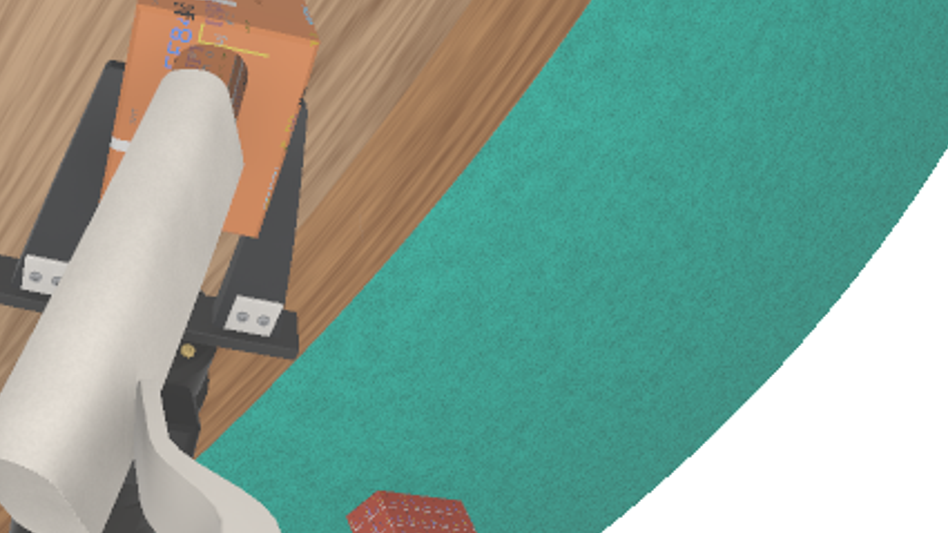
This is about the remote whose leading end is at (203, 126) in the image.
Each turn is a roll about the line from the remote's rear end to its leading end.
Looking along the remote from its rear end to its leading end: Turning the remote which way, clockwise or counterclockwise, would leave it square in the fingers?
Clockwise
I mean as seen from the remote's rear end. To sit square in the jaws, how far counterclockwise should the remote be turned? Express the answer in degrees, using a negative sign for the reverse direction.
-21.2
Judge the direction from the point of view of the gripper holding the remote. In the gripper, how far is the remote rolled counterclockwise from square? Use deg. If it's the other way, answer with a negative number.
21.2
